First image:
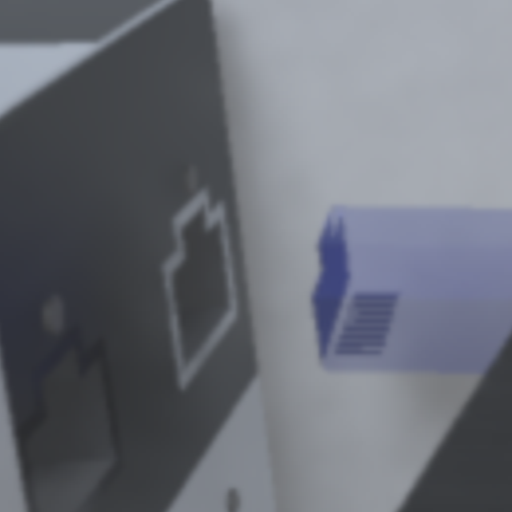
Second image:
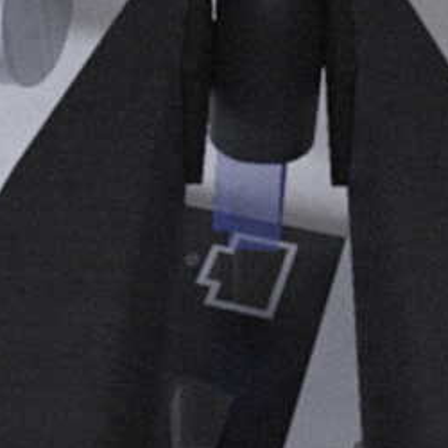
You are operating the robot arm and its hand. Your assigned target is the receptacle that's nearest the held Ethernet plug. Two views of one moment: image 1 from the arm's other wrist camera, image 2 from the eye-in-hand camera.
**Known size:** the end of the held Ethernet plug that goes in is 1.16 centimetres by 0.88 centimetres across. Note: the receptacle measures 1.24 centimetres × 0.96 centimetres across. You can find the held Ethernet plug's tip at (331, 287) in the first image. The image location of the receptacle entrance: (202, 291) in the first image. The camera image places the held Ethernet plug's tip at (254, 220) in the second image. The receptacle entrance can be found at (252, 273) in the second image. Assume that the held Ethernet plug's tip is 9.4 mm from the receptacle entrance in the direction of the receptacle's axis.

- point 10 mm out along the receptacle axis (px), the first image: (338, 288)
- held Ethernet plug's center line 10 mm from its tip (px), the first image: (468, 289)
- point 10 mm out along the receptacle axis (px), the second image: (253, 218)
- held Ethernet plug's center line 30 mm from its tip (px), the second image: (269, 32)
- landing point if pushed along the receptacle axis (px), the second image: (253, 271)
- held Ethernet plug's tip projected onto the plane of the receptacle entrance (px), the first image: (203, 290)

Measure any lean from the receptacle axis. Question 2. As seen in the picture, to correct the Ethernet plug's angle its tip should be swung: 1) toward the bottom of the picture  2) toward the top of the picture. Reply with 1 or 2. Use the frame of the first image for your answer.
1

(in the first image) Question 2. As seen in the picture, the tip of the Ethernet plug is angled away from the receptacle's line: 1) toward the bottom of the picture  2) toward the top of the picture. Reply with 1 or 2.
2

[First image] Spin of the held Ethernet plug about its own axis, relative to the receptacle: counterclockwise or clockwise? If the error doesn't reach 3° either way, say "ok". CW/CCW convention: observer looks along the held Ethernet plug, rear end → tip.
counterclockwise

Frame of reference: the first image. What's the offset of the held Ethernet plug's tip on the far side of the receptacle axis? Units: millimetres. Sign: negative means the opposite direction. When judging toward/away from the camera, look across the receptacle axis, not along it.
0.3
